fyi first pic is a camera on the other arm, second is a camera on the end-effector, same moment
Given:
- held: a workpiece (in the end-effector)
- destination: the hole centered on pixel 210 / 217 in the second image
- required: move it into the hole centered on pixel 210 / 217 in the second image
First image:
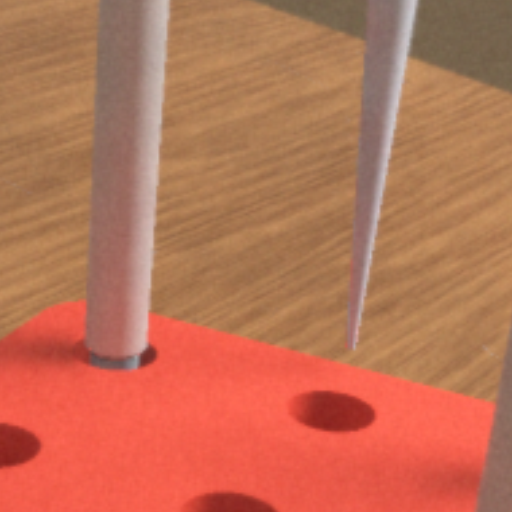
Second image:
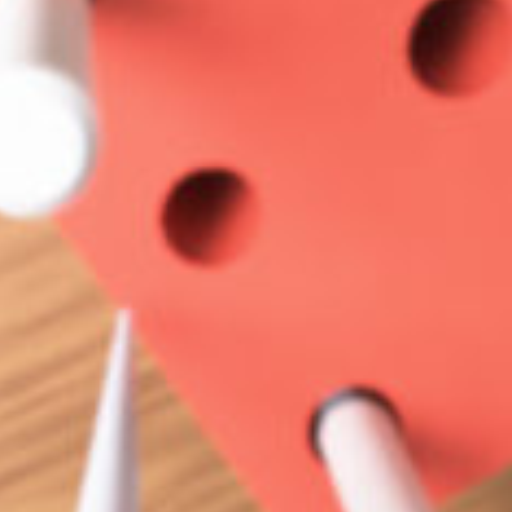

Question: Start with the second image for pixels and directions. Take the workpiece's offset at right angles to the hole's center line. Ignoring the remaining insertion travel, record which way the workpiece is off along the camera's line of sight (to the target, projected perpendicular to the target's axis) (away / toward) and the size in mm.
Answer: Away, 6.4 mm
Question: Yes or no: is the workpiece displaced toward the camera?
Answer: No
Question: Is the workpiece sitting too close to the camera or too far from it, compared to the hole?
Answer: Too far
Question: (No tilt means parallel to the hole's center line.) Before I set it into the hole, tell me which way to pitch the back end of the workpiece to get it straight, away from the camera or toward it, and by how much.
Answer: Toward the camera by 6°
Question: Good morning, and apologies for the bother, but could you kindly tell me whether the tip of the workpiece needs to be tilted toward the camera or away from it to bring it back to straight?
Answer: Away
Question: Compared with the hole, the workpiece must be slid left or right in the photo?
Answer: Right
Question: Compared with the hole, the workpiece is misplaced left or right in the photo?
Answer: Left
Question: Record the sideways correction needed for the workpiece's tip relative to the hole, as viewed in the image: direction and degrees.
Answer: Left, 6°
